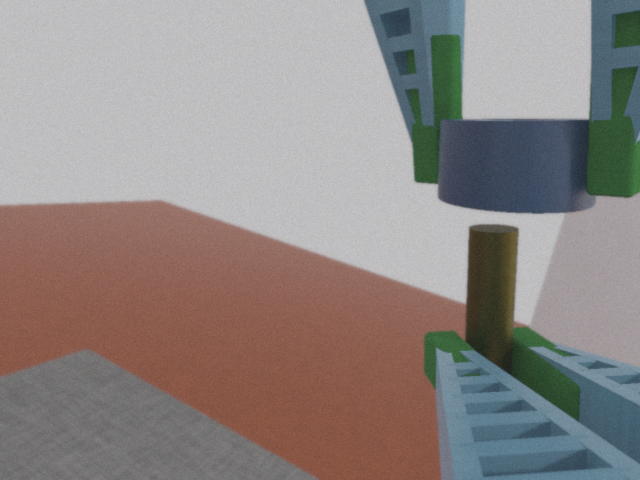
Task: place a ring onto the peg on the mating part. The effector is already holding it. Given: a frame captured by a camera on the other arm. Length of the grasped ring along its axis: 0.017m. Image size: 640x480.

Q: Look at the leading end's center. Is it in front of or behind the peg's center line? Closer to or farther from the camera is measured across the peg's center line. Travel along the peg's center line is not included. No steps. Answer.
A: behind
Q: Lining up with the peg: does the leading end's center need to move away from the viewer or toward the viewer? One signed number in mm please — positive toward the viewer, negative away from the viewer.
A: +2.4
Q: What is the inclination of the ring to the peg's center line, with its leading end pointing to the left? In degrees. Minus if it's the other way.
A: +1
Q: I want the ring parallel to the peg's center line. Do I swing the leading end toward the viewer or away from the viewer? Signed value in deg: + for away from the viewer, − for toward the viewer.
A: -2
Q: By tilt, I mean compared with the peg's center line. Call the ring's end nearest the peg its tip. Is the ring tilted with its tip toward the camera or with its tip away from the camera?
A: It's tilted 2° with its tip away from the camera.
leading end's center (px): [512, 199]
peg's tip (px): [493, 228]
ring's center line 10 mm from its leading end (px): [516, 153]
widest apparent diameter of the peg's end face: 50 px
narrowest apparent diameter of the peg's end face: 9 px
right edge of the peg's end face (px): [519, 229]
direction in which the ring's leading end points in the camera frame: [0.01, 0.97, 0.23]
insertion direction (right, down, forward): [0.02, 0.98, 0.20]
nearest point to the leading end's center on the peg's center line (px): [494, 200]
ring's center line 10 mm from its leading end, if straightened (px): [514, 153]
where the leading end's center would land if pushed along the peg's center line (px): [511, 226]
